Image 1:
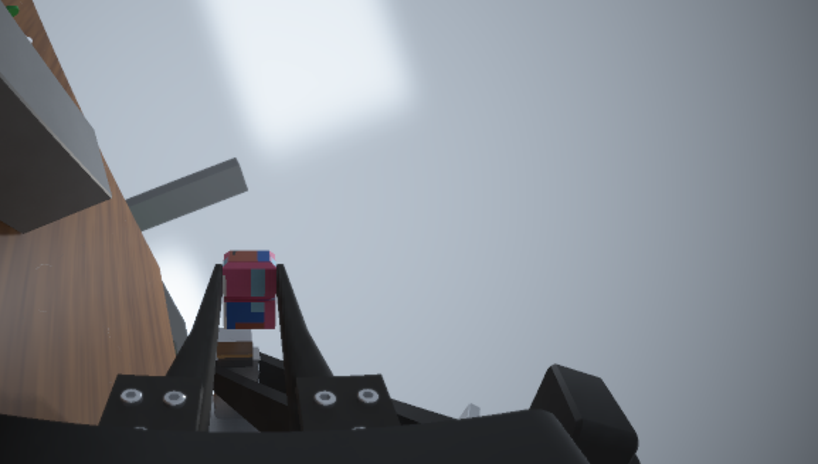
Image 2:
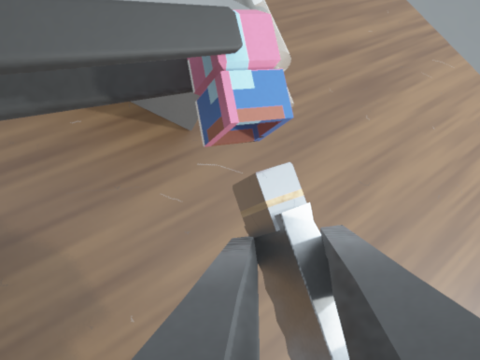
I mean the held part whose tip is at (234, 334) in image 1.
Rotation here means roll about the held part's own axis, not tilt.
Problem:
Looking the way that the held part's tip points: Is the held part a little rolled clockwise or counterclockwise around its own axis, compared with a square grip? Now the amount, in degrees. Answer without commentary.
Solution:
29° clockwise

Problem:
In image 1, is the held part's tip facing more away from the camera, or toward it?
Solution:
Toward

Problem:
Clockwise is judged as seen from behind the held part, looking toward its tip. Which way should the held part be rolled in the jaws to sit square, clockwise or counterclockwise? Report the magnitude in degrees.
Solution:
29° counterclockwise
